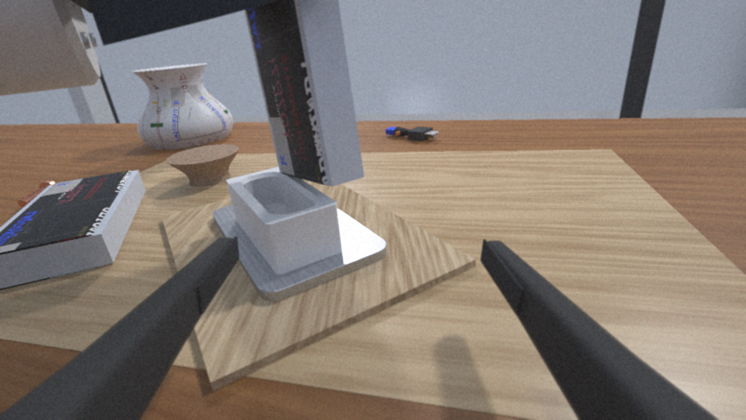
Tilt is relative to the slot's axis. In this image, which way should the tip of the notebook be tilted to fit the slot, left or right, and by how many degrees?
Left, 2 degrees

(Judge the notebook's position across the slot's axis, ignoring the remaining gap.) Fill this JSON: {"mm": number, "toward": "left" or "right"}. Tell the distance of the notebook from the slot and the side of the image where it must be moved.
{"mm": 20, "toward": "left"}

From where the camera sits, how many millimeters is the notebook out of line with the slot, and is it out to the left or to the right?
20 mm, to the right

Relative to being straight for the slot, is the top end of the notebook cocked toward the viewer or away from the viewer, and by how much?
Away from the viewer, 7°

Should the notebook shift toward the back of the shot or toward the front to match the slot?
Toward the front

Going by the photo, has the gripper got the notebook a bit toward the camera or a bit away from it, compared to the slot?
A bit away from the camera, 3 mm.
